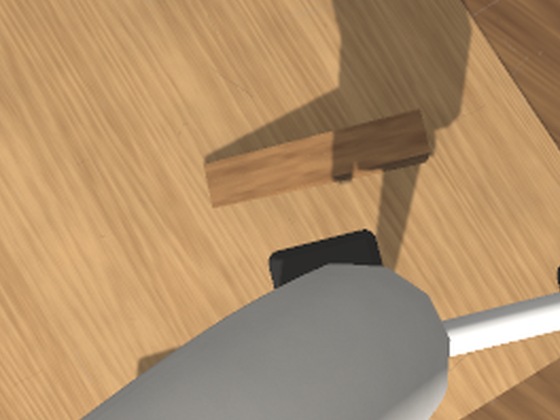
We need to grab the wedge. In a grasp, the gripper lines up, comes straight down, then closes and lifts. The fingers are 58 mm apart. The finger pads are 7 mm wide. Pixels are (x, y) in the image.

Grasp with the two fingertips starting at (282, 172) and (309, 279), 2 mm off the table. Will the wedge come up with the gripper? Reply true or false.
false
